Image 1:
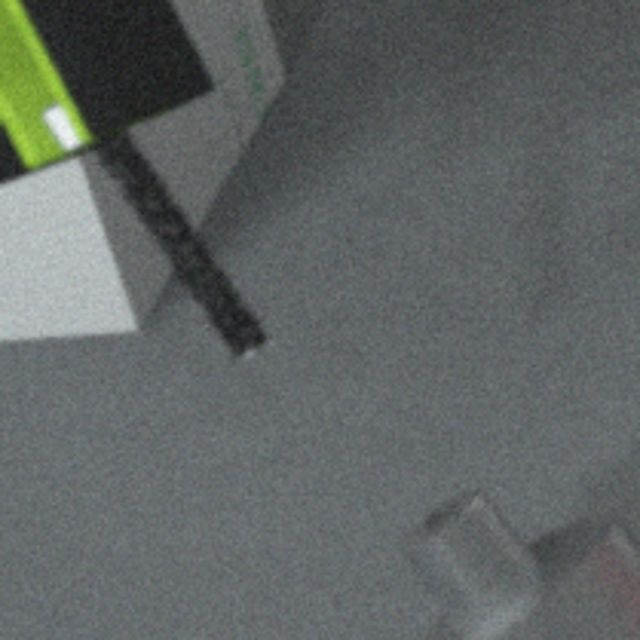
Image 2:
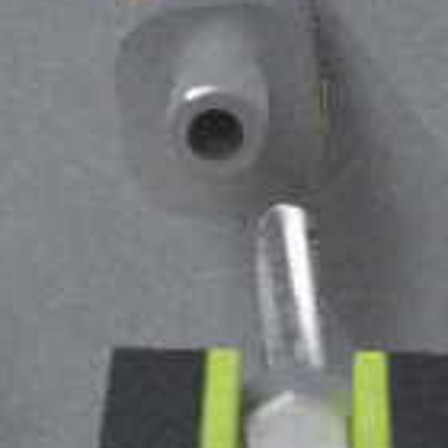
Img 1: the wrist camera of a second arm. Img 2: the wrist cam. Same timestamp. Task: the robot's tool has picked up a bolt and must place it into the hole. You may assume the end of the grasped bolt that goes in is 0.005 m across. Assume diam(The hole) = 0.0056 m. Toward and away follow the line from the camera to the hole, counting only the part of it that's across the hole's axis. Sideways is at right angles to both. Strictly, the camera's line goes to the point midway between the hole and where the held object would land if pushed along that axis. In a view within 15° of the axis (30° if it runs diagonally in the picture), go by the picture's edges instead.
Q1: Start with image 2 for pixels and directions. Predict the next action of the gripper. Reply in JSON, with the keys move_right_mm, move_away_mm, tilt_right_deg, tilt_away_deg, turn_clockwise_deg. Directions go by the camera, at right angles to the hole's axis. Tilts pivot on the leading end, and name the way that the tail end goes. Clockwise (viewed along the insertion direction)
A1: {"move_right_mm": -7.1, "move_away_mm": 1.2, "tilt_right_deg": -3, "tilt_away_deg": -5, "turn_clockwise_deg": 0}
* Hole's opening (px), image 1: (438, 518)
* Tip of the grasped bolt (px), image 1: (254, 352)
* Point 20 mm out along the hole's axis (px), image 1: (316, 359)
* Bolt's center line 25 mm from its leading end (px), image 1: (108, 137)
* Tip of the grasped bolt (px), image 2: (285, 229)
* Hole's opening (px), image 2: (215, 135)
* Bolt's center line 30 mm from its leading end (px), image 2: (297, 446)
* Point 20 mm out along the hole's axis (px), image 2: (203, 218)
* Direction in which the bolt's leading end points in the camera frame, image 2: [-0.03, -0.61, 0.79]
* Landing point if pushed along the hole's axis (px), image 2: (289, 131)
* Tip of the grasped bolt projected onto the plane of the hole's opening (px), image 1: (395, 533)

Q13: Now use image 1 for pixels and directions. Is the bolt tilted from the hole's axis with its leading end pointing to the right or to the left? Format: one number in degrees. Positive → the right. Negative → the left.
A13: -4
